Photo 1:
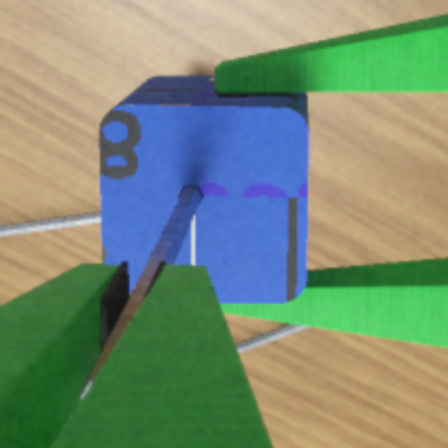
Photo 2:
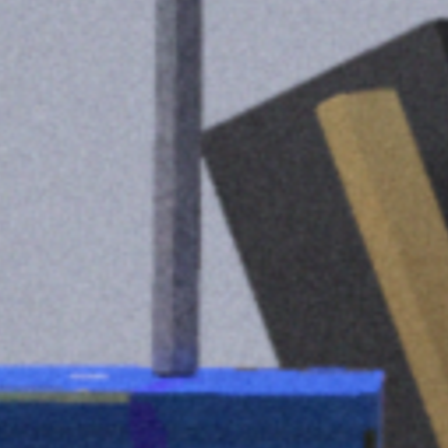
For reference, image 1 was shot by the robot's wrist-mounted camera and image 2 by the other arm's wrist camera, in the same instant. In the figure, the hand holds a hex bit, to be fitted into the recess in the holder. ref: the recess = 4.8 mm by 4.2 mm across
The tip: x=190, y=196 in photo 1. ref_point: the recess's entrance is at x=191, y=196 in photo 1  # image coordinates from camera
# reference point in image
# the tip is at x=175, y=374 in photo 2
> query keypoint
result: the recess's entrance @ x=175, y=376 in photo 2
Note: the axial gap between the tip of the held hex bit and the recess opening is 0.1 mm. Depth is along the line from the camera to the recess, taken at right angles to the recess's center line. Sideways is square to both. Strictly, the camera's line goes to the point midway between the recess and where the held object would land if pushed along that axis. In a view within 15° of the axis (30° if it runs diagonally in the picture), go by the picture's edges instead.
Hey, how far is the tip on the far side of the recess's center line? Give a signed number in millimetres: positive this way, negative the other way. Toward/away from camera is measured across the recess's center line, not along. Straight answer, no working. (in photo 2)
0.0
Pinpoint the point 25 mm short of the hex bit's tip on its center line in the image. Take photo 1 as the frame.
x=172, y=236
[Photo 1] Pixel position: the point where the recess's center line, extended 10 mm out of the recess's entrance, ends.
x=184, y=210
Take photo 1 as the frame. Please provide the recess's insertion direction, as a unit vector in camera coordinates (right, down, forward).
[0.00, -0.17, 0.99]
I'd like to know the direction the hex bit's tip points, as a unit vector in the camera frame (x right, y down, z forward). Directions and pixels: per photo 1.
[0.00, -0.17, 0.99]
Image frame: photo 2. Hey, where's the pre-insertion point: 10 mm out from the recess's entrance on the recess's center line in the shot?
x=176, y=256
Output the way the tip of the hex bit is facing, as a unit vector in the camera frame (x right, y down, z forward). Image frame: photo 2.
[-0.01, 1.00, 0.00]
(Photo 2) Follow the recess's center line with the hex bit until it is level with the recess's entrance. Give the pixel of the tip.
x=175, y=376
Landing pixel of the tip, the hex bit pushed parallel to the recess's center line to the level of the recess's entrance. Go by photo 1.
x=191, y=196
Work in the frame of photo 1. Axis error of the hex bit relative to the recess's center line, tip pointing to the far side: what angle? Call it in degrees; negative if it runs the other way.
0
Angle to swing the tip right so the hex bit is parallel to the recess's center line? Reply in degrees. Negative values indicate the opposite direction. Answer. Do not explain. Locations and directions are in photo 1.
0
